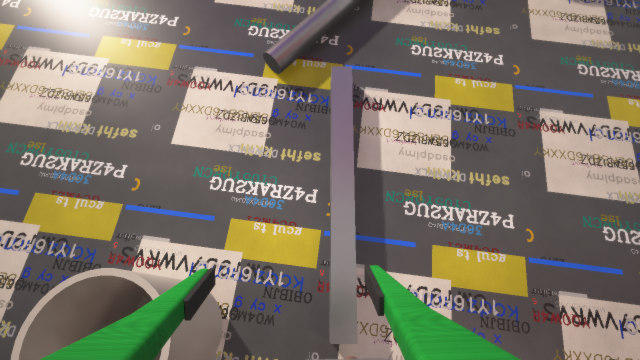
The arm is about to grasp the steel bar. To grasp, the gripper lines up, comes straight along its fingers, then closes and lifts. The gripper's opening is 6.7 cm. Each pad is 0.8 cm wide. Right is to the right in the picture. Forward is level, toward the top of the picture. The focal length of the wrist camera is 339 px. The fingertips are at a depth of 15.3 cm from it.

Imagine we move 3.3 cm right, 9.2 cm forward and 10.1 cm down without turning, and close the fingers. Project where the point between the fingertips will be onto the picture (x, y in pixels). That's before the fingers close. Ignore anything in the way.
[341, 168]

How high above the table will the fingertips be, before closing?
0.9 cm

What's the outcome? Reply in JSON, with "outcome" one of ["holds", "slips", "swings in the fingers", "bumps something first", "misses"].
{"outcome": "holds"}

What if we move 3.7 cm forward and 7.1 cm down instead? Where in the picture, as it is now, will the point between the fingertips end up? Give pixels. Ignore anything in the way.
[298, 227]
